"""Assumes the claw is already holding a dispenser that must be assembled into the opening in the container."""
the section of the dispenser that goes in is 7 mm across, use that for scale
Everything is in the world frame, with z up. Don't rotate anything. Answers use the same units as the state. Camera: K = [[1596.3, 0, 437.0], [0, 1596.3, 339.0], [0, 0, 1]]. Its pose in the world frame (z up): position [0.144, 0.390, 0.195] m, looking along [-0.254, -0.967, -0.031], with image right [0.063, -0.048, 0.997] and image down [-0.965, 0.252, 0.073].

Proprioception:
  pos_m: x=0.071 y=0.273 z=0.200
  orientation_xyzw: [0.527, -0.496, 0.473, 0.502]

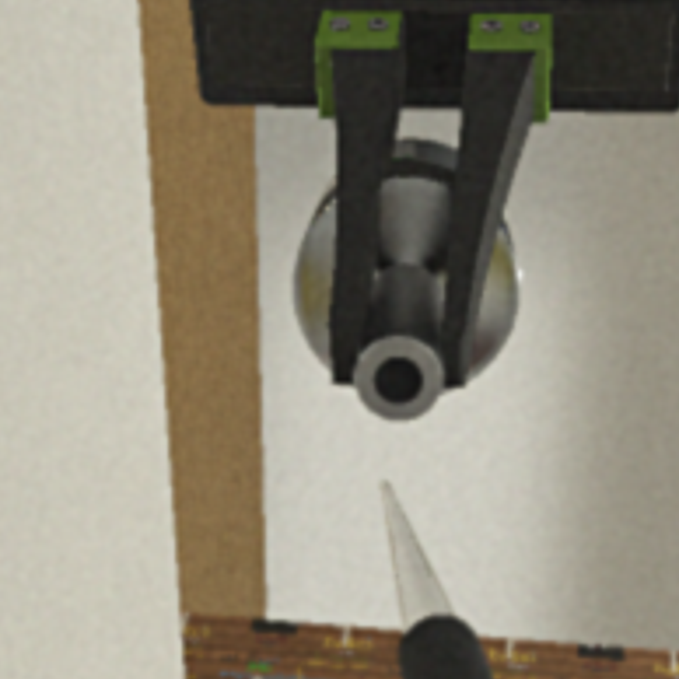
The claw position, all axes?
x=0.071 y=0.273 z=0.200
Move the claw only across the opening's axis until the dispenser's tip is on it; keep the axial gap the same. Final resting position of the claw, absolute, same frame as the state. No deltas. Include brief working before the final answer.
Now at x=0.071 y=0.273 z=0.200
Move by x=0.007 y=0.000 z=0.001
x: 0.071 + 0.007 = 0.078
y: 0.273 + 0.000 = 0.273
z: 0.200 + 0.001 = 0.201
So: x=0.078 y=0.273 z=0.201
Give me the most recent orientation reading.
[0.527, -0.496, 0.473, 0.502]
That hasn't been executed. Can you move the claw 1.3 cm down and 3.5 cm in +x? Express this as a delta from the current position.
x=0.035 y=0.000 z=-0.013
